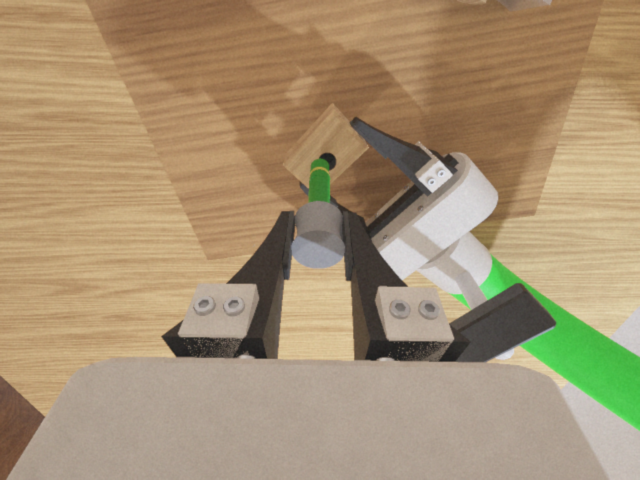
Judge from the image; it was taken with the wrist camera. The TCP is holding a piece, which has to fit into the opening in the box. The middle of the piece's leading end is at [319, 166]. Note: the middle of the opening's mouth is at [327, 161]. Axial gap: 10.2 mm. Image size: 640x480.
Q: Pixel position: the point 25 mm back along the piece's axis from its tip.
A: [319, 189]

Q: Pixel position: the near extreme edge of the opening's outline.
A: [326, 152]

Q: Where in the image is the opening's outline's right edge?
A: [336, 161]

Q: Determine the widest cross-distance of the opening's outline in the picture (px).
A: 19

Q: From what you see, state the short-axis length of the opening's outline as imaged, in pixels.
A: 18

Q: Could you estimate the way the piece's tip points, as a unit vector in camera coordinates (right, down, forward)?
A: [0.01, -0.69, 0.73]

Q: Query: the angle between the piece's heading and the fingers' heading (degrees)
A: 0

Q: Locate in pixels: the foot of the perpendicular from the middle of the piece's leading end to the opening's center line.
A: [327, 167]

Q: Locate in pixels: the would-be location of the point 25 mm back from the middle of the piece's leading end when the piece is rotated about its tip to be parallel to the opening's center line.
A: [319, 181]

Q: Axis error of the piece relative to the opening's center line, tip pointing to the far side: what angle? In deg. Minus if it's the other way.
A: -10

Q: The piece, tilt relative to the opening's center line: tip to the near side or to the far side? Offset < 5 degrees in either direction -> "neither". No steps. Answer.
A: near side

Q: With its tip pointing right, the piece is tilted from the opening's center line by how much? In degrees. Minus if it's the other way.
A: 1

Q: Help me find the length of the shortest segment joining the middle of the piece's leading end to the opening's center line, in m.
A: 0.0049
